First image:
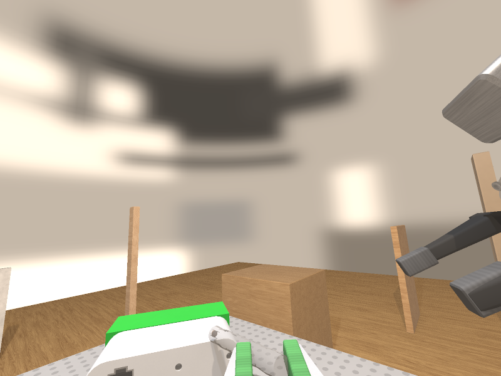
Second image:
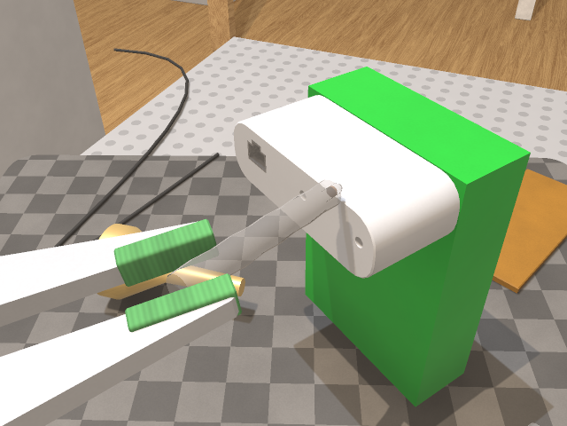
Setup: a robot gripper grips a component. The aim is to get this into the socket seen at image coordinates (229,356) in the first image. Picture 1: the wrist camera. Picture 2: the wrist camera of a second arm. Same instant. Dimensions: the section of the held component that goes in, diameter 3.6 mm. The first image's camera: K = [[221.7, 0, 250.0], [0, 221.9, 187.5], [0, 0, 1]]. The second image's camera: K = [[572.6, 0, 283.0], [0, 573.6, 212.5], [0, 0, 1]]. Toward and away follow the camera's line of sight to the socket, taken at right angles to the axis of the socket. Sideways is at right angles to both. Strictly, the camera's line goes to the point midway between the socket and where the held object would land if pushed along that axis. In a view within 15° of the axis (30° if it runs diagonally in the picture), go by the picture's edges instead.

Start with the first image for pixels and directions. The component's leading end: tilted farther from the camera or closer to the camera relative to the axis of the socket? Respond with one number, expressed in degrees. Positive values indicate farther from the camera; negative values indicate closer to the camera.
3
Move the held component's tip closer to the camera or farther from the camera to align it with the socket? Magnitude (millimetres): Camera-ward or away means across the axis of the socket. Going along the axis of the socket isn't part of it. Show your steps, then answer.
The first image: leading end at (211, 332), socket at (229, 356)
The second image: leading end at (338, 187), socket at (358, 242)
Let g be the gap along the axis, d the offset away from the first image's camera, and s the offset to the right in the first image
s ≈ -5.6 mm
In the first image it looks -16.5 mm out along the axis: 0.48 g + 0.88 d + 0.03 s = -16.5
In the second image it looks -2.4 mm out along the axis: 0.86 g + 0.28 d - 0.44 s = -2.4
Solving: g = 0.5 mm, d = -18.8 mm
=> farther, 18.8 mm
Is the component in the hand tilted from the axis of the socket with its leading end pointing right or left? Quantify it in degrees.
left, 18°
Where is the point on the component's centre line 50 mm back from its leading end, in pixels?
(254, 353)
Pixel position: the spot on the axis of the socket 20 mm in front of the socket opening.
(236, 374)
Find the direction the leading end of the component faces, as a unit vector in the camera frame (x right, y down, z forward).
[-0.54, 0.31, 0.78]
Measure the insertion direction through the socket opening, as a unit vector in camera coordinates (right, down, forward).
[-0.29, 0.18, 0.94]
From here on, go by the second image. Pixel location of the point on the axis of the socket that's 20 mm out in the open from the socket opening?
(310, 266)
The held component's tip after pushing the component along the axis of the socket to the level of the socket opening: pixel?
(340, 186)
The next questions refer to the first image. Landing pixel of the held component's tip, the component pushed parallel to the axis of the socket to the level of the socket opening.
(211, 332)
